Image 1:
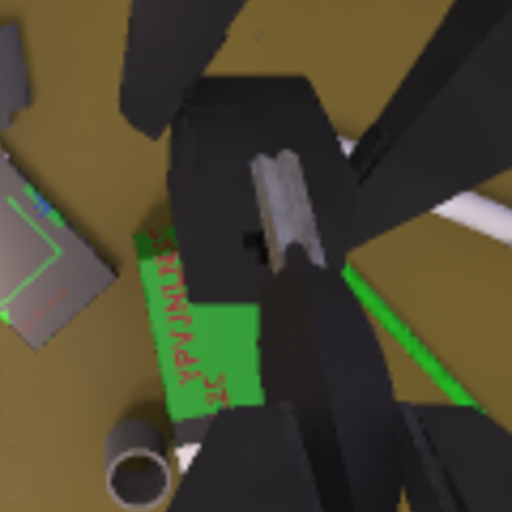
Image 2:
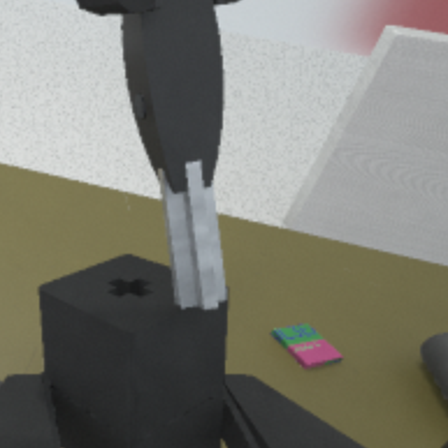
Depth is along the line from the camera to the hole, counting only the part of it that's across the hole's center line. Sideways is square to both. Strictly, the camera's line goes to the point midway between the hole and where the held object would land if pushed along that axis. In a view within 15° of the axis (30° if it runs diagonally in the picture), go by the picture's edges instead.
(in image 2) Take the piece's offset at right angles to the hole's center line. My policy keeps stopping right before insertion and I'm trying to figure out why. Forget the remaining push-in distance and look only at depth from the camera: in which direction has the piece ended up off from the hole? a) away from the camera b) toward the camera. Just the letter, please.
b

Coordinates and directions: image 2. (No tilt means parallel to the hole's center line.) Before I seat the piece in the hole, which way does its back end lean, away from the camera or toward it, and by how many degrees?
Away from the camera, by 7.2 degrees.

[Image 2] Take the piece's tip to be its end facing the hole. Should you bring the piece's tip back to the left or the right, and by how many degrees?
The left, 7.4°

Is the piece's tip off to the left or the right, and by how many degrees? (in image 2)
The right, 7.4°

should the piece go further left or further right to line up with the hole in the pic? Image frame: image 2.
further left

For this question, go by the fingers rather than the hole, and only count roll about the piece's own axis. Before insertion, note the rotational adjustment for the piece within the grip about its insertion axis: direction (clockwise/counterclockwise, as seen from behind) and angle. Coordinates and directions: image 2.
Counterclockwise, 29.1°

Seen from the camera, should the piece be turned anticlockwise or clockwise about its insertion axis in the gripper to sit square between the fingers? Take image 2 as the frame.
Anticlockwise

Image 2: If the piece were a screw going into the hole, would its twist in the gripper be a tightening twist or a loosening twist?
It would be a tightening twist of 29.1 degrees.

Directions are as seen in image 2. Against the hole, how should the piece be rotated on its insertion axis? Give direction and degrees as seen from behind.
Anticlockwise 29.1°
